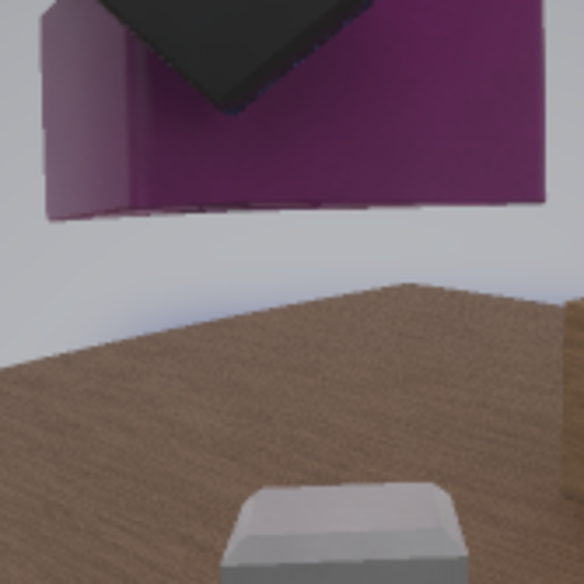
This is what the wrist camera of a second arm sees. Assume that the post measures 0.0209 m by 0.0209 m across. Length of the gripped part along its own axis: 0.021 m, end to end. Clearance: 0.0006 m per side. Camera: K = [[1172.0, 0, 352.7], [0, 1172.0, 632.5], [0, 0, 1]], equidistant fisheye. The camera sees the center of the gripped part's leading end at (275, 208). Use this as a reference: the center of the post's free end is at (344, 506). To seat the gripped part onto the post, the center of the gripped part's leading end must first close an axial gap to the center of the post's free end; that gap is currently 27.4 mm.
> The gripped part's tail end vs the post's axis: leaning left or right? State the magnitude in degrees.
right, 1°

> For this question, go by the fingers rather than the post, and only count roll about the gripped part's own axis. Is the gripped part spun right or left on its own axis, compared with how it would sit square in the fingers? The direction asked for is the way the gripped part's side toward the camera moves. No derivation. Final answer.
right

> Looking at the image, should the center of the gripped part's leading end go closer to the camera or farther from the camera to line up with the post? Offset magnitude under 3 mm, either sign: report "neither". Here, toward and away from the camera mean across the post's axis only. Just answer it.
closer

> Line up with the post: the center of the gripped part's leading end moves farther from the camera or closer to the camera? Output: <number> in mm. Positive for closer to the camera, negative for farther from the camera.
5.3

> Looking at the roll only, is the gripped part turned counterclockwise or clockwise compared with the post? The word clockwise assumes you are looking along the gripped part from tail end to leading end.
counterclockwise
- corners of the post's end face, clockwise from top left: (260, 488), (431, 481), (442, 527), (243, 536)
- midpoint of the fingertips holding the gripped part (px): (301, 90)
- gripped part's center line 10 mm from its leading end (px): (273, 101)
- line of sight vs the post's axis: 75°
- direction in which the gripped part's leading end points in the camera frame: [0.02, 0.94, 0.34]
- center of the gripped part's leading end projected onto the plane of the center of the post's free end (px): (292, 495)
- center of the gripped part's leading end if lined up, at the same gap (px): (330, 205)
